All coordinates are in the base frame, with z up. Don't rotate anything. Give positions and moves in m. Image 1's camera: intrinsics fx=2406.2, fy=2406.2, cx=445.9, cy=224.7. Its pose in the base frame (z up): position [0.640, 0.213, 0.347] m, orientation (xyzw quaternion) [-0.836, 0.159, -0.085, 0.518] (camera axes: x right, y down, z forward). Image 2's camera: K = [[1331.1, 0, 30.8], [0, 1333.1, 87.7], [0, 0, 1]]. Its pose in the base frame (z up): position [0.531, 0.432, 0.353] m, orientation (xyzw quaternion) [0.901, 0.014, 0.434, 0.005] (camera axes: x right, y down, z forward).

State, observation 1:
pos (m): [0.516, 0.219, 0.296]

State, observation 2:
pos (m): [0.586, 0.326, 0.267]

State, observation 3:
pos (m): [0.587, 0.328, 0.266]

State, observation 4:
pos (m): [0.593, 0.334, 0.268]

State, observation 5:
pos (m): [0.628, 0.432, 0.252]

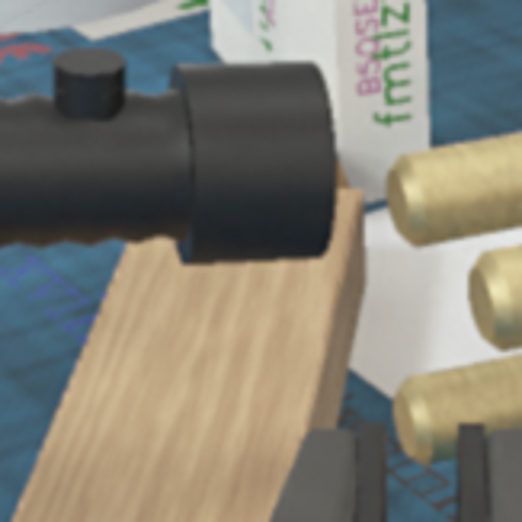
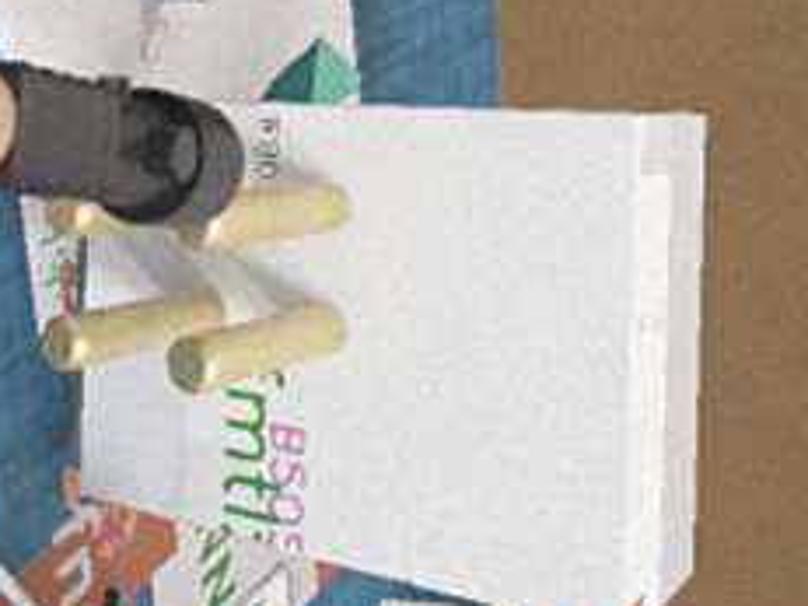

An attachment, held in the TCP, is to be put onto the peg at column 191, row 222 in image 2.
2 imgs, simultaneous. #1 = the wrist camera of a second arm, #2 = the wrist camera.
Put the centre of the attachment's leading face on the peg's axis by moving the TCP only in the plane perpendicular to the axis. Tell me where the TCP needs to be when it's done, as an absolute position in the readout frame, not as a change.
[0.628, 0.423, 0.250]
